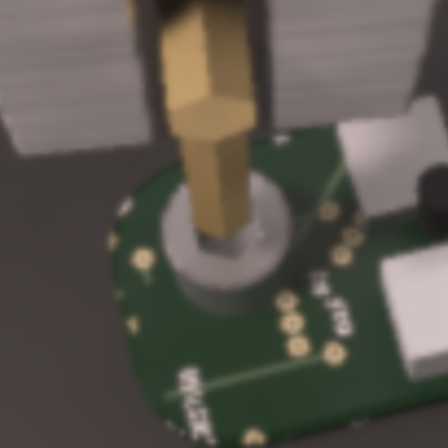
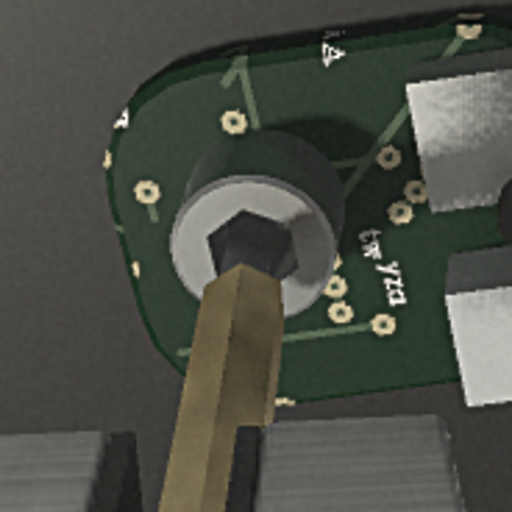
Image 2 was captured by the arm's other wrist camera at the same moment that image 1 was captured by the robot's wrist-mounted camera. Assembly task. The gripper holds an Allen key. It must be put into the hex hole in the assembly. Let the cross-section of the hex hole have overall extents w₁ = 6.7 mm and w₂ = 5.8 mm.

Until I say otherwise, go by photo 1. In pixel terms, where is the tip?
[221, 211]
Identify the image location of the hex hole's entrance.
[226, 226]
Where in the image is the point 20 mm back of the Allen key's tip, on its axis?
[210, 98]
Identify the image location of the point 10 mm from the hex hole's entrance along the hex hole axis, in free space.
[214, 183]
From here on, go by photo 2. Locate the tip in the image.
[244, 301]
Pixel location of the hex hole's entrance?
[252, 252]
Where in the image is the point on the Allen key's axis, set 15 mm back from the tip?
[229, 400]
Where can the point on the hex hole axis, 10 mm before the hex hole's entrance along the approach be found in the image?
[234, 321]
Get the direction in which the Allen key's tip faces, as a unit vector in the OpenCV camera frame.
[-0.06, -0.39, 0.92]
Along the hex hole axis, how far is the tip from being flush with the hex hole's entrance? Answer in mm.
5.7 mm
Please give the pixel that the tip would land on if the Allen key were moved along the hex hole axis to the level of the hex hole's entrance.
[255, 262]
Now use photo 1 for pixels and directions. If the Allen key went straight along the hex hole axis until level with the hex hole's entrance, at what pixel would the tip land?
[228, 234]
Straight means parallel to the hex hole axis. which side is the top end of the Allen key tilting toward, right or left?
right
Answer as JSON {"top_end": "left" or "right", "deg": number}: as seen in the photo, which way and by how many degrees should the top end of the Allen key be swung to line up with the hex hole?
{"top_end": "left", "deg": 4.2}
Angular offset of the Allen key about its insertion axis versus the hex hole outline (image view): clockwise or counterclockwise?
clockwise
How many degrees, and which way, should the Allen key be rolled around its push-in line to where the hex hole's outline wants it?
7.8° counterclockwise.
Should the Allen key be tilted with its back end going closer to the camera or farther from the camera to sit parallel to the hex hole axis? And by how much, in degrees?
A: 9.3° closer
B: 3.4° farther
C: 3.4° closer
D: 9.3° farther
C
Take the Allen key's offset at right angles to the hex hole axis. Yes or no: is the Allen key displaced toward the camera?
Yes
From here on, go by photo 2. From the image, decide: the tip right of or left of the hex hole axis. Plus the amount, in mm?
0.3 mm right
